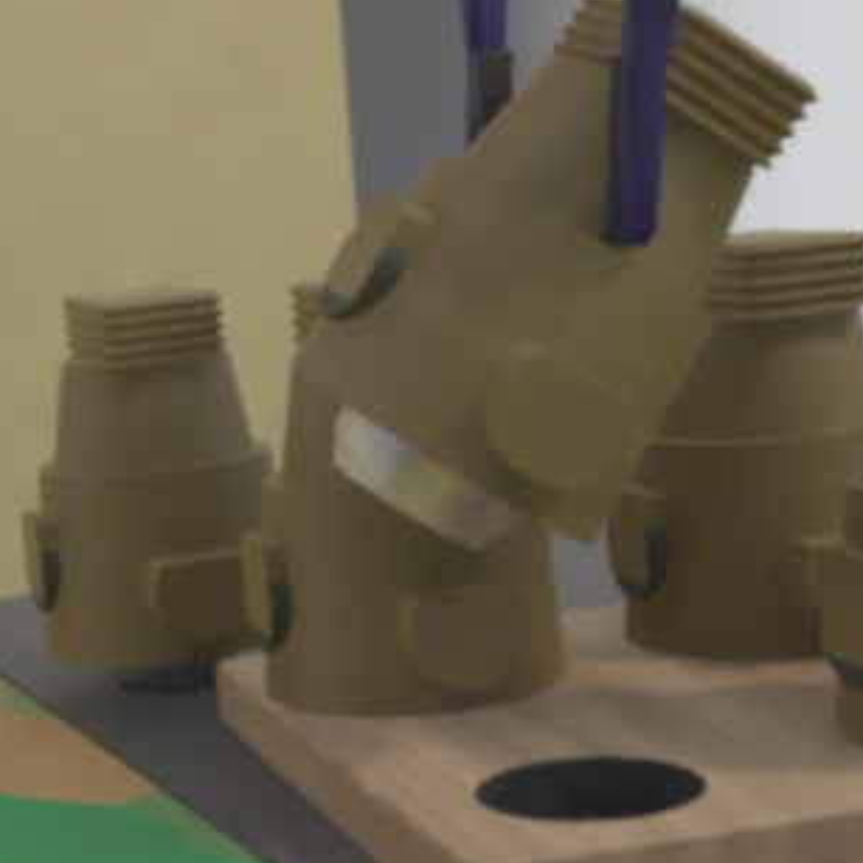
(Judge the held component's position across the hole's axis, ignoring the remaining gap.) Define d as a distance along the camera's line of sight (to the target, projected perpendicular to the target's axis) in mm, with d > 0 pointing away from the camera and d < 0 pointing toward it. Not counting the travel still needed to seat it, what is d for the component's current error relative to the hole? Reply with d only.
18.0
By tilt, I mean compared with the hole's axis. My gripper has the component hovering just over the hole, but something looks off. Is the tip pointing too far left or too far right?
Too far left.
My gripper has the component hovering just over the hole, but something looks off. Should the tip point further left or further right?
Further right.
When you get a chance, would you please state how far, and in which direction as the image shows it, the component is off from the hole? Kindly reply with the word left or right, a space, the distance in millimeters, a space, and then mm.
left 18.6 mm
